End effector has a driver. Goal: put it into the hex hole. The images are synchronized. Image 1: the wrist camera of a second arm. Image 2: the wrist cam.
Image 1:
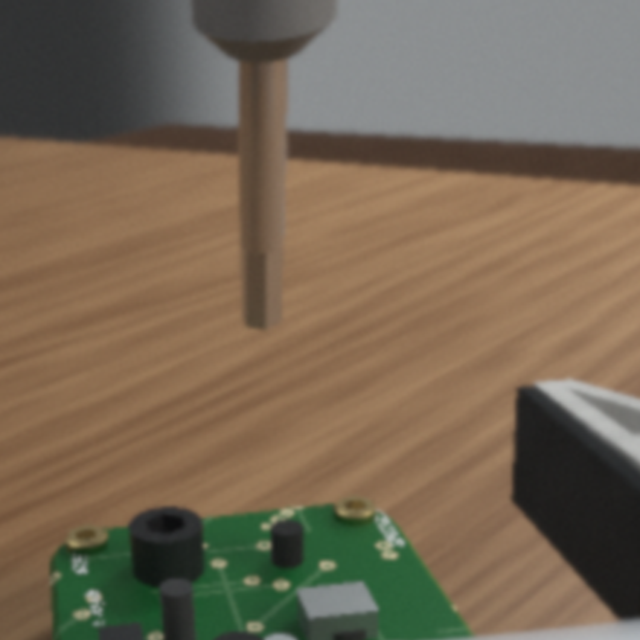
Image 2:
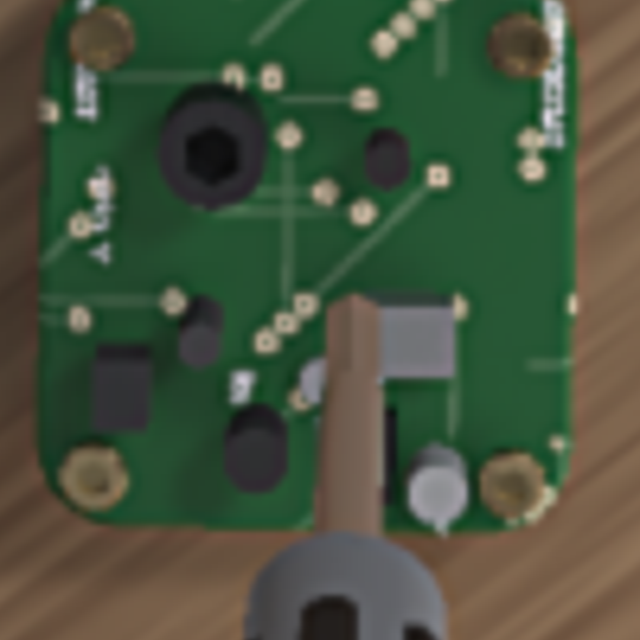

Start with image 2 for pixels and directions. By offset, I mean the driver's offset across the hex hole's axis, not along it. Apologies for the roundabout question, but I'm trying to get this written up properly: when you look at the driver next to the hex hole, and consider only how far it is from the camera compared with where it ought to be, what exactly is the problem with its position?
It's too far from the camera
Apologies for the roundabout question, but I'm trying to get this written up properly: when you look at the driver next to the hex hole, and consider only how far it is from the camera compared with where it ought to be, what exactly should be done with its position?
Move it closer to the camera
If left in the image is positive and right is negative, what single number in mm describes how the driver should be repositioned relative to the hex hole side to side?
+12.3 mm
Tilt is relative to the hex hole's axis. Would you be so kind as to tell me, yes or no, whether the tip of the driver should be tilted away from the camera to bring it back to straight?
Yes
